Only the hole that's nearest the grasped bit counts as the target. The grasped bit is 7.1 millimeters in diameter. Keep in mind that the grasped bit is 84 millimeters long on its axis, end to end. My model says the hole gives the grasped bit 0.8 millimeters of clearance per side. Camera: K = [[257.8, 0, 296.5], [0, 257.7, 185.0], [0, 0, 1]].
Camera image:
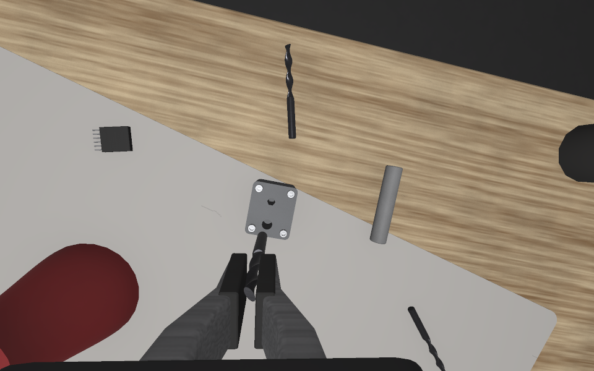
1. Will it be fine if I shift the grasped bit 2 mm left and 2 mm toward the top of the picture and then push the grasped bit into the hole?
No. That move goes the wrong way. Shift the grasped bit 2 mm right and 2 mm toward the top of the picture. Then push it straight in.
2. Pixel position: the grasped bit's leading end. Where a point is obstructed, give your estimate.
(262, 236)
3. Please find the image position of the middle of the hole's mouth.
(267, 224)
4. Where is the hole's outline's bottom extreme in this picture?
(267, 229)
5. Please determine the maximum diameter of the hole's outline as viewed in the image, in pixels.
10 px
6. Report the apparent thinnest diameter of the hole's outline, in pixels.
10 px
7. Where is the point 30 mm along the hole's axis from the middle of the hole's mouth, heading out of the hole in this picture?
(265, 234)
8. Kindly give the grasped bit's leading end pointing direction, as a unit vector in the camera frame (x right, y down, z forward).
[-0.07, -0.08, 0.99]
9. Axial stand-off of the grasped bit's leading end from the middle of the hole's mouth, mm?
Can't tell exactly when looking along the axis: about 12 to 35 mm. A side view would help.
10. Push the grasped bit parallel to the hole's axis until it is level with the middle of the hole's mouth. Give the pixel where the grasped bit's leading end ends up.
(264, 226)
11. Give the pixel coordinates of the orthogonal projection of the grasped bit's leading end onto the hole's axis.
(265, 233)
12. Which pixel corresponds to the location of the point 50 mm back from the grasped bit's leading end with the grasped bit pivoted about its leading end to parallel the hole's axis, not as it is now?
(256, 262)
